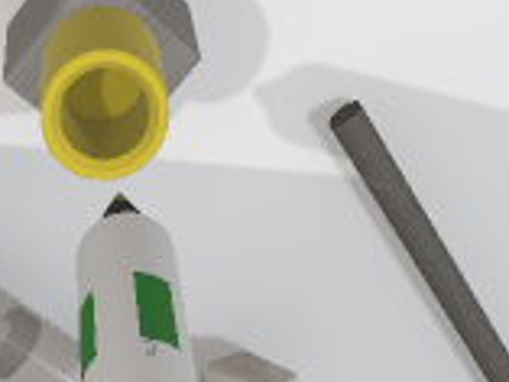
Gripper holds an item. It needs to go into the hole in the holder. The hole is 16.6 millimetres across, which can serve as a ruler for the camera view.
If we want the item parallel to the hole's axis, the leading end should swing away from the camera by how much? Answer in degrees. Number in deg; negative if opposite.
0
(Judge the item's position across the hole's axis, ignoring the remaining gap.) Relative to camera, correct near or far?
Near
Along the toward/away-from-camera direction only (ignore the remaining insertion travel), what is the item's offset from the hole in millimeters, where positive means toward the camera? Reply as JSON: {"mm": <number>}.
{"mm": -7.1}
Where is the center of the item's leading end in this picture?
[119, 197]
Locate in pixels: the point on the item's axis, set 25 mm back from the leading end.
[126, 268]
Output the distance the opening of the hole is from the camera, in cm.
22.5 cm
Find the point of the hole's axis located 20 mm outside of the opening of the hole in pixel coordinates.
[108, 166]
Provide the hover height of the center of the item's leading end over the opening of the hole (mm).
16.6 mm
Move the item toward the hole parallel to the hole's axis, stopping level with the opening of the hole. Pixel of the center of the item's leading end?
[115, 156]
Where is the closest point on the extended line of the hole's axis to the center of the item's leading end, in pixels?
[107, 158]
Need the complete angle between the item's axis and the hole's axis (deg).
1 degree
